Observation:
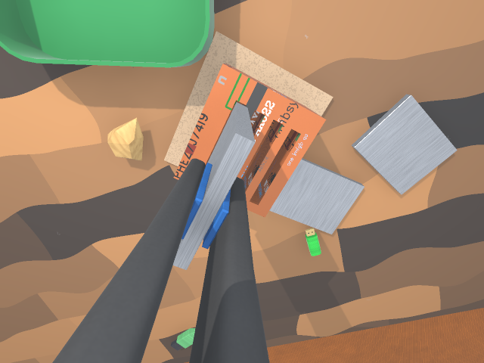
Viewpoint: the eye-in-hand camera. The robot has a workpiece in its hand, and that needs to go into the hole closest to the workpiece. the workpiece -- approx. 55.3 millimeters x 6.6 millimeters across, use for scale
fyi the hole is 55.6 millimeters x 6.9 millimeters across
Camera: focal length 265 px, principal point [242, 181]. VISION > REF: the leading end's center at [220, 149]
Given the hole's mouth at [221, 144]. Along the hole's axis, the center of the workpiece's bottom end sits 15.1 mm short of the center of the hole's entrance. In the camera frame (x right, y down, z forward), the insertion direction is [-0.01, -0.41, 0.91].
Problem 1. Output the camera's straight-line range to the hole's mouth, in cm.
16.6 cm

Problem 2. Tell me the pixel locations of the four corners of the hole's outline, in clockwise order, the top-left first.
[236, 100], [246, 105], [208, 183], [198, 178]

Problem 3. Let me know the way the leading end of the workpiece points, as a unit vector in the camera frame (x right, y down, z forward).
[-0.01, -0.41, 0.91]

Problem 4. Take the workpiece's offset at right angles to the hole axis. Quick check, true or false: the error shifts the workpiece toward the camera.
True

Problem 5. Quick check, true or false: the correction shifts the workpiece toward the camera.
False

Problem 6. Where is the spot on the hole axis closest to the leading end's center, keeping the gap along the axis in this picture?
[219, 151]

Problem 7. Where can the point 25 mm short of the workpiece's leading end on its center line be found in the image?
[217, 165]

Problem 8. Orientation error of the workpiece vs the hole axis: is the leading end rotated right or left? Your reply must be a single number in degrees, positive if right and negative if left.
-0.3

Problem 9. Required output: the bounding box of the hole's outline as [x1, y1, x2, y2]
[198, 100, 246, 183]

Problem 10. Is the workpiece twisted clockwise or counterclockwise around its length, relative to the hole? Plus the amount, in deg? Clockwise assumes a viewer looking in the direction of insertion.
0.0°

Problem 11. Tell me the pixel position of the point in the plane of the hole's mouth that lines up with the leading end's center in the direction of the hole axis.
[221, 142]
